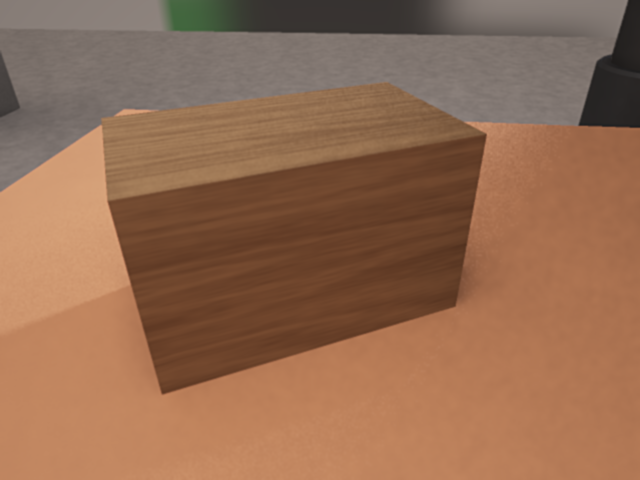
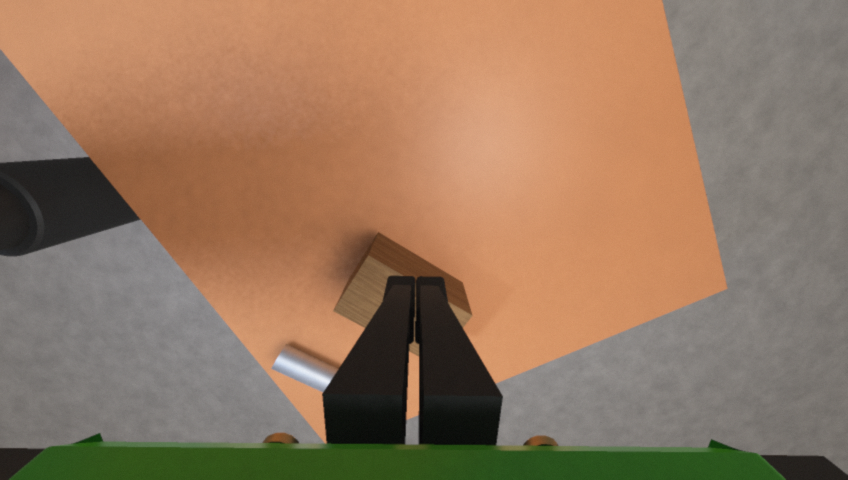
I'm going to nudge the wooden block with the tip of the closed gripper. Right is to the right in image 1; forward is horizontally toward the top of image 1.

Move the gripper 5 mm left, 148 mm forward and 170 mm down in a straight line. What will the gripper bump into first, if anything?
Nothing
